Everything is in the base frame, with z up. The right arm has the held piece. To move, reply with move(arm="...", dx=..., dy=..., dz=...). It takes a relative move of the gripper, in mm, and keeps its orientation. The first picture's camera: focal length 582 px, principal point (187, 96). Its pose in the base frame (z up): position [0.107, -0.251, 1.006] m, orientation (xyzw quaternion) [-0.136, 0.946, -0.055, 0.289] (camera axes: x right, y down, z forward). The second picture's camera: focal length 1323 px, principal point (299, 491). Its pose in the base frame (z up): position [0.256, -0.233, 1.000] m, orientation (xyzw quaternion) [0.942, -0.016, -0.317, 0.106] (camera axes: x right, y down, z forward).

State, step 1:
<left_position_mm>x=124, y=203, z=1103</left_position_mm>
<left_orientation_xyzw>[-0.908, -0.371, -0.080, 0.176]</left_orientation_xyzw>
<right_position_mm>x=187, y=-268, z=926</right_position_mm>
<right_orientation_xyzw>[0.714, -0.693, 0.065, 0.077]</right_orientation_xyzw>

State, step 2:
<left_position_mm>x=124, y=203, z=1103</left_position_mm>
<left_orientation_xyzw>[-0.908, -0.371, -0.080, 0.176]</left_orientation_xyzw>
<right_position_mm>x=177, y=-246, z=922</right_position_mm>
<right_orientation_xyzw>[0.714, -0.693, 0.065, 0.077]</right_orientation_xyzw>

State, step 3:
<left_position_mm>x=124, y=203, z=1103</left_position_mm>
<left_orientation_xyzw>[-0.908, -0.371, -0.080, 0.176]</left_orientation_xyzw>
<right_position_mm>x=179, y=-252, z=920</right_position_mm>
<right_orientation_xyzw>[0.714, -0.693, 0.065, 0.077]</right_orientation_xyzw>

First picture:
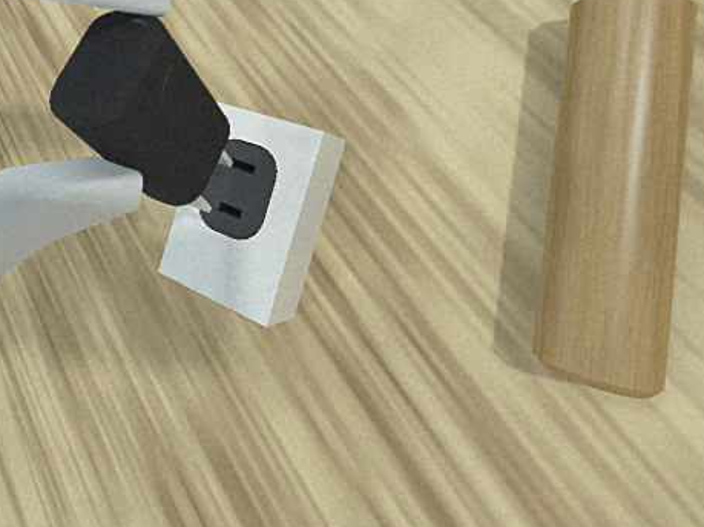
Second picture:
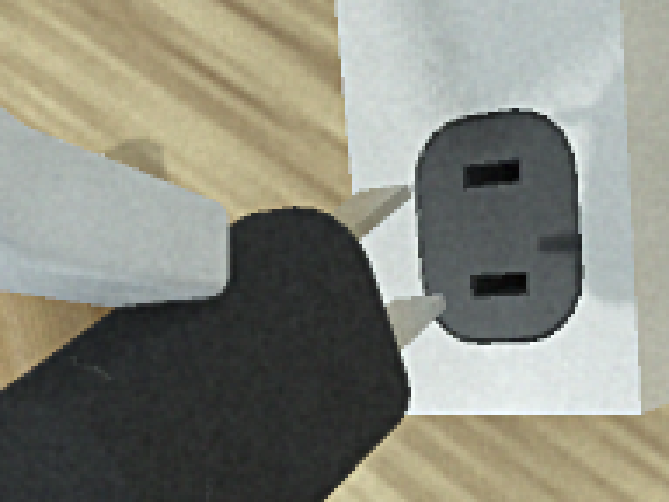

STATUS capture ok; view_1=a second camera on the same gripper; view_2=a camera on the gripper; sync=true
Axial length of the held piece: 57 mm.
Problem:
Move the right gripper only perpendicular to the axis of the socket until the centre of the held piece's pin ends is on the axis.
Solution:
move(arm="right", dx=2, dy=1, dz=0)

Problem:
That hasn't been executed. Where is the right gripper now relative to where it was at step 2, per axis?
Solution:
x=2, y=-6, z=-2
